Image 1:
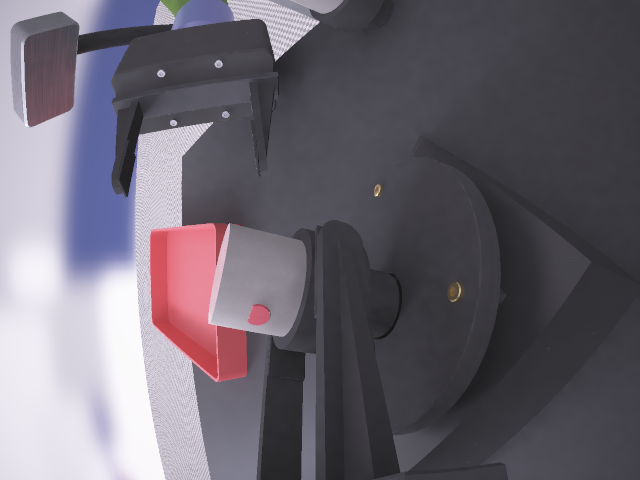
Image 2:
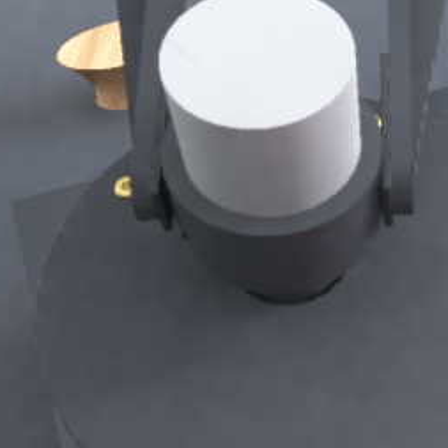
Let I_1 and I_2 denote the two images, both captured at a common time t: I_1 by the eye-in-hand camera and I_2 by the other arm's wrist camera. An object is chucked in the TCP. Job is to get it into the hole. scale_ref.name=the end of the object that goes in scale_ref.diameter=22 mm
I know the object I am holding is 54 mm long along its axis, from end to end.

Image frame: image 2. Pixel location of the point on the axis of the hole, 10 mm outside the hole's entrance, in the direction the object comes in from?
[285, 224]
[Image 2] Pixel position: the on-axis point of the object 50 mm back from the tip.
[260, 73]
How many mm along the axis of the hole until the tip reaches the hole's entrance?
0.2 mm
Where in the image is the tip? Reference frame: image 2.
[290, 253]
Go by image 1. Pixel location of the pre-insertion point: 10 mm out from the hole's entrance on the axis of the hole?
[356, 300]
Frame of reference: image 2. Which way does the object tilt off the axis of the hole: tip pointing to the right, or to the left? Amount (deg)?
0°
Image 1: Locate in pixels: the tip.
[381, 305]
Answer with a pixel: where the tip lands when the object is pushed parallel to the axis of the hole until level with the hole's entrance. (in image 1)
[382, 305]
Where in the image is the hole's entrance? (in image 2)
[290, 254]
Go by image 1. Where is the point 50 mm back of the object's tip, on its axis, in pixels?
[231, 276]
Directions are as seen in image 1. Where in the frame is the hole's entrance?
[382, 305]
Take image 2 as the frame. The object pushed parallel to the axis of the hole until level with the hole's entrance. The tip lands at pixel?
[290, 254]
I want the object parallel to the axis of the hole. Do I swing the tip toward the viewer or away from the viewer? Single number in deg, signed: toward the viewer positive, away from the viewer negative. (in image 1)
0
